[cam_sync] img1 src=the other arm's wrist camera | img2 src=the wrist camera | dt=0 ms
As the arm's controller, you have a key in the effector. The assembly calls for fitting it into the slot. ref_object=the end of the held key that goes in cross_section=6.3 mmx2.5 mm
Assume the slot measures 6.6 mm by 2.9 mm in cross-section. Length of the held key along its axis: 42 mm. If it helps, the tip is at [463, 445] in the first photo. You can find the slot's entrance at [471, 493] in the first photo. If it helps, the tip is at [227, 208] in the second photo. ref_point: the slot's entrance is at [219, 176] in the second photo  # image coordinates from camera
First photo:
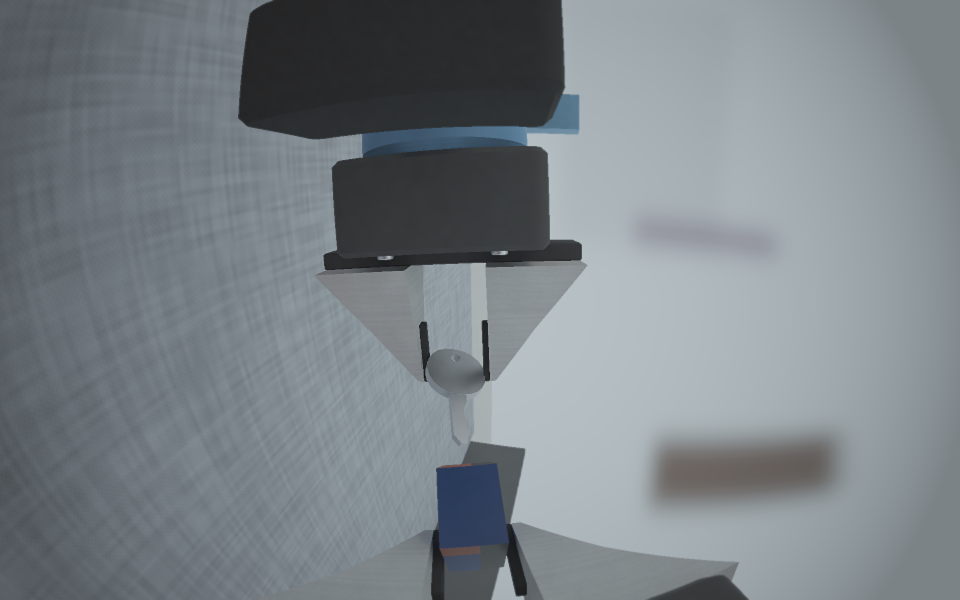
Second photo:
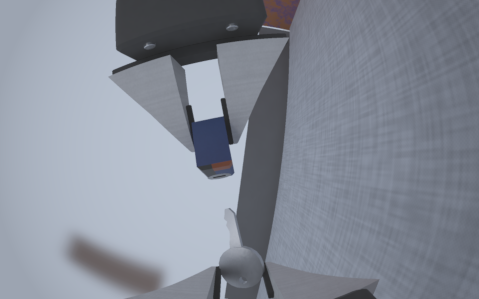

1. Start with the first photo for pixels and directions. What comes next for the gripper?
Swing the key's back end 2 degrees further from the camera, pivoting on its tip. Roll it 20 degrees clockwise, as seen from its back end. Shift the key 1.1 mm to the right and 0.7 mm further from the camera. Then push it straight in.
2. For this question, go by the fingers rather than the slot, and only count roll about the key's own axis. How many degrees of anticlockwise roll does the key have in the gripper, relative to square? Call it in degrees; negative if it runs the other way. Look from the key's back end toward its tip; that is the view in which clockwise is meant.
22
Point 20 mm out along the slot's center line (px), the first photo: [465, 438]
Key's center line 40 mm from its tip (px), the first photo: [453, 356]
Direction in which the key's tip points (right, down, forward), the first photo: [0.12, 0.60, -0.79]
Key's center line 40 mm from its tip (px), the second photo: [245, 283]
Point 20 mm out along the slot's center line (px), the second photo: [226, 214]
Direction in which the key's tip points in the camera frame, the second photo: [-0.22, -0.91, 0.35]
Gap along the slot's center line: 17.0 mm
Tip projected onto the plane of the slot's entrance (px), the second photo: [221, 175]
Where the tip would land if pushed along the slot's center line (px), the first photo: [467, 492]
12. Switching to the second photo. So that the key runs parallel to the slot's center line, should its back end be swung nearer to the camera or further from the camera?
Further
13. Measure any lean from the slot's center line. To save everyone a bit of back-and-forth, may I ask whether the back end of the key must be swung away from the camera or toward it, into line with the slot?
Away
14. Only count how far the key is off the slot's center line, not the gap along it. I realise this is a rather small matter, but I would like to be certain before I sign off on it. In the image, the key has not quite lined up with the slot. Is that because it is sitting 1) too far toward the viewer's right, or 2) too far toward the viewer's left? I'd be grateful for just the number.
1
